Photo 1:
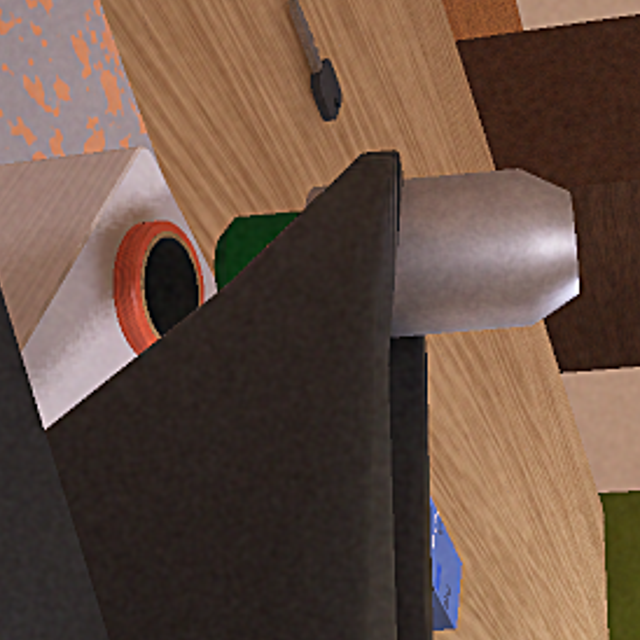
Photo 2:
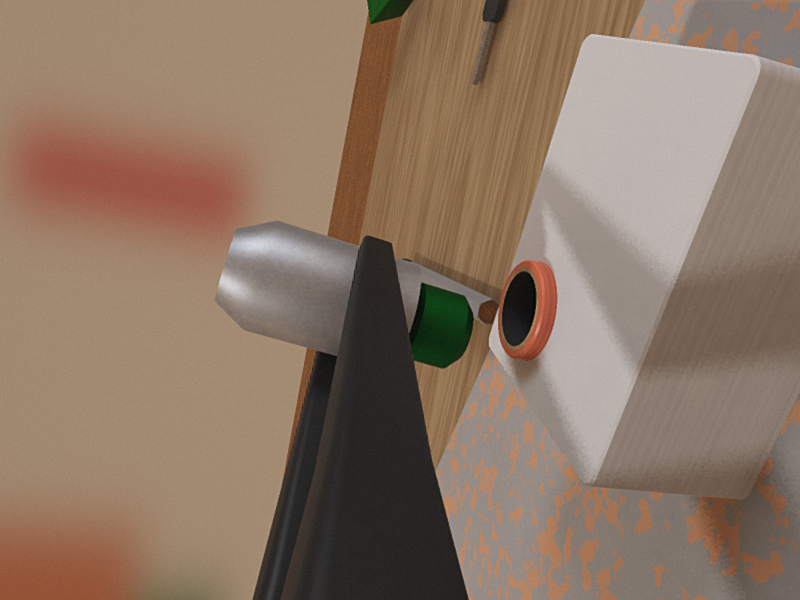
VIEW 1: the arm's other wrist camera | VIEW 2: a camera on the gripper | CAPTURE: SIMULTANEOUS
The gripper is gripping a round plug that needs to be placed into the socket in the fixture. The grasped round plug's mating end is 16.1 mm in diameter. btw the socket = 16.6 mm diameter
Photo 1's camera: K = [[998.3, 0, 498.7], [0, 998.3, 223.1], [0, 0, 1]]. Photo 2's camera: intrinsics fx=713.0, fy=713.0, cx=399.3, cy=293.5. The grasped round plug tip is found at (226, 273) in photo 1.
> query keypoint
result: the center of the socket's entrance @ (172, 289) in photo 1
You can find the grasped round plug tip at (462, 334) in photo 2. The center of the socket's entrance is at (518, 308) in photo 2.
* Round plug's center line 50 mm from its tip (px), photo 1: (569, 243)
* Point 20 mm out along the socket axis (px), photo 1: (293, 277)
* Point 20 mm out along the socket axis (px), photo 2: (432, 295)
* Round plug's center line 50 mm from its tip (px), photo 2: (228, 265)
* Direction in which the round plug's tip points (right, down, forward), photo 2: [0.93, 0.28, 0.22]
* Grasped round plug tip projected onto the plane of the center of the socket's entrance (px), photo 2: (517, 342)
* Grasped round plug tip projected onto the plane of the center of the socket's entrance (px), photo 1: (146, 281)

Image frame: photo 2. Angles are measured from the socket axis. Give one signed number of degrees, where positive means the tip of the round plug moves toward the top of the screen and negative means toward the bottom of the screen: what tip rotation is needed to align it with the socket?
8

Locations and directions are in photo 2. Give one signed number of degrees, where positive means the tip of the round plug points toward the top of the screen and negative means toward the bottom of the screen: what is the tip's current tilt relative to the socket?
-8

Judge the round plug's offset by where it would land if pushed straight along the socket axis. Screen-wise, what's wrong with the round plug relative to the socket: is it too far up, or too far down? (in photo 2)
It's too far down on the screen.

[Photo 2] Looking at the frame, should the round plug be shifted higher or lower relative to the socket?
Higher

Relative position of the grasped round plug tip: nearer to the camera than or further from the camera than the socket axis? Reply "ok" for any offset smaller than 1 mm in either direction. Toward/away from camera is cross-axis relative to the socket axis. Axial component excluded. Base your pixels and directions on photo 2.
Nearer

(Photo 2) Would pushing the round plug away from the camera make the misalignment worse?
No

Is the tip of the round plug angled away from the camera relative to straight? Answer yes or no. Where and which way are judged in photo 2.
no

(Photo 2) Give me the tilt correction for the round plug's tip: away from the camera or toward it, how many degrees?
Away from the camera, 3°
